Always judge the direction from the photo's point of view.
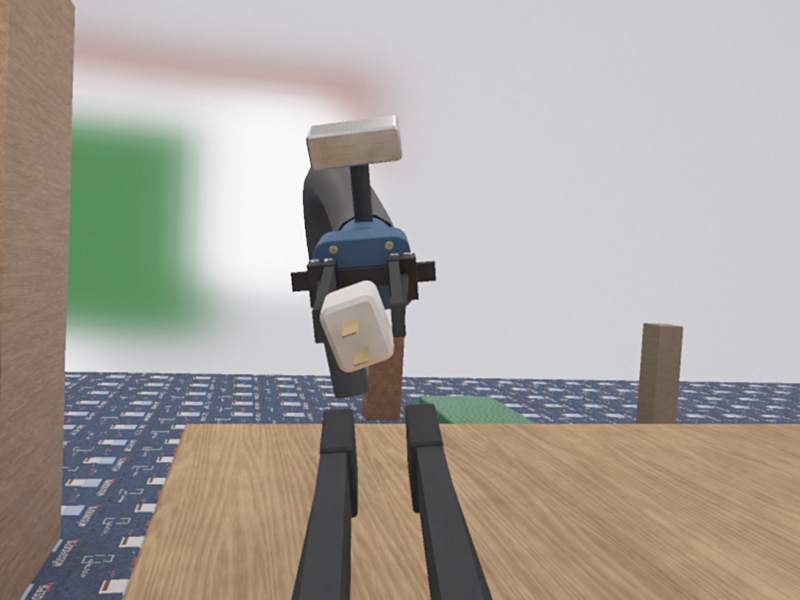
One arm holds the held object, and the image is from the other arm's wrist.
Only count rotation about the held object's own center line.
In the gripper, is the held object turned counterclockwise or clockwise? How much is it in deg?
Counterclockwise, 16°

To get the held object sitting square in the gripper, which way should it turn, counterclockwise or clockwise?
Clockwise
